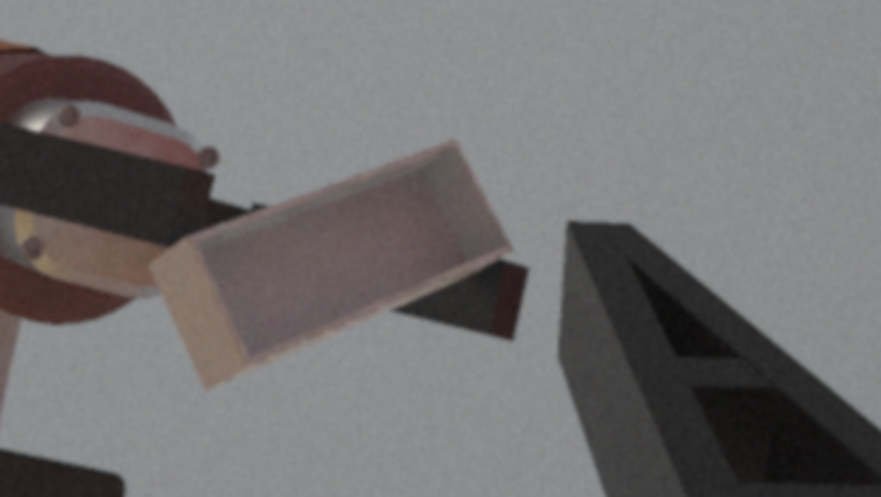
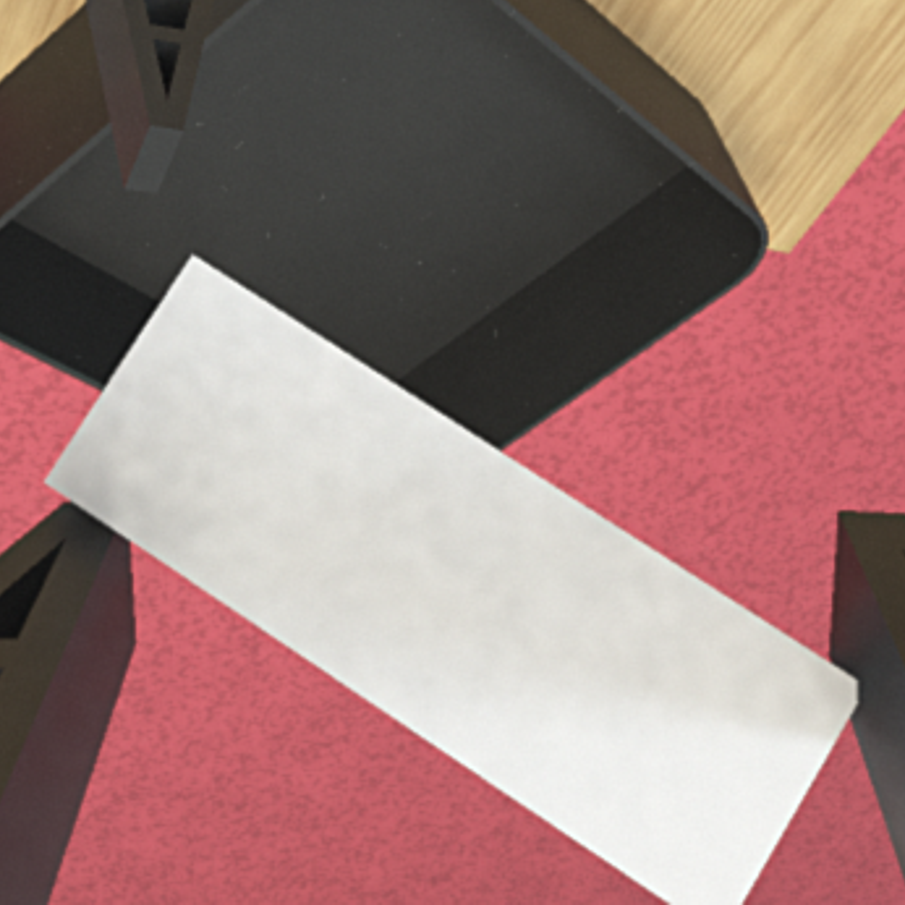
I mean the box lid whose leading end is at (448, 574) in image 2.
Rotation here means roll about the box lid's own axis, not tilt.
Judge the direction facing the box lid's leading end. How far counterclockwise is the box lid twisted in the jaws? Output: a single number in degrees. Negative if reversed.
+32
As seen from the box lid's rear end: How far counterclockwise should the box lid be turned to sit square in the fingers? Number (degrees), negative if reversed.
+32
